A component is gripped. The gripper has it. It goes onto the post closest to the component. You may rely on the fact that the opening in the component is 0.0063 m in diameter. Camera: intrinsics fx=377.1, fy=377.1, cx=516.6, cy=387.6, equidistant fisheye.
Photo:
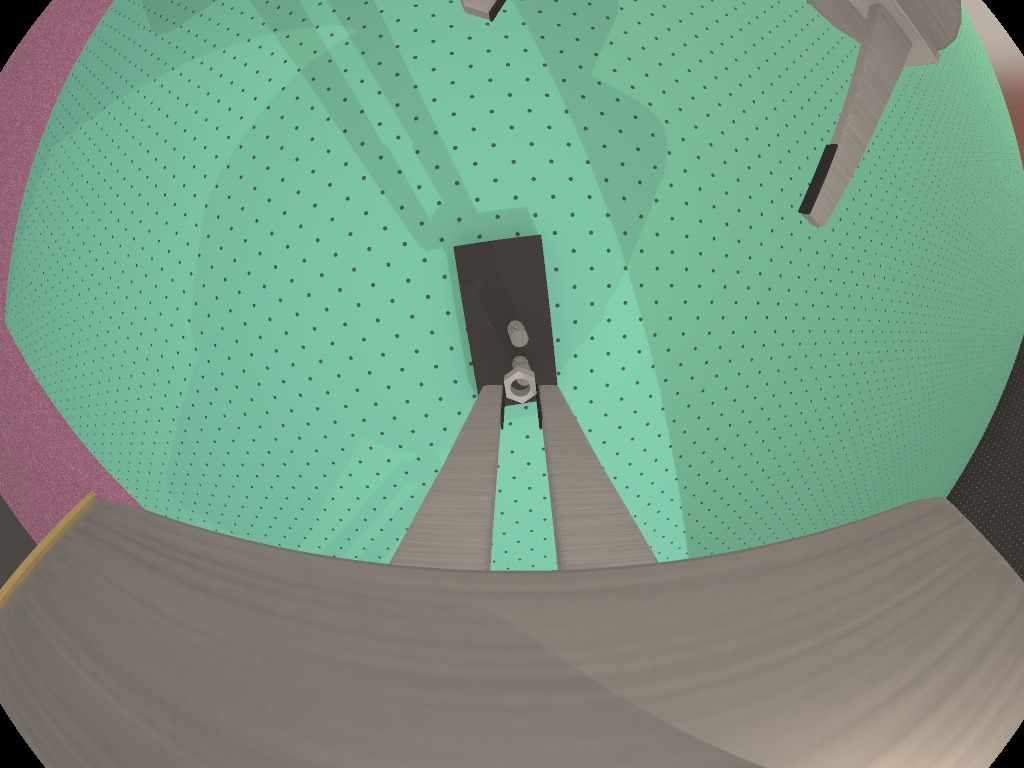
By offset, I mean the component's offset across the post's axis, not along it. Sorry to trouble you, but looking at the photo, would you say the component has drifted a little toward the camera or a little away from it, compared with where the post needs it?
toward

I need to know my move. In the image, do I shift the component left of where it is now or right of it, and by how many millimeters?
Right of it, 2 mm
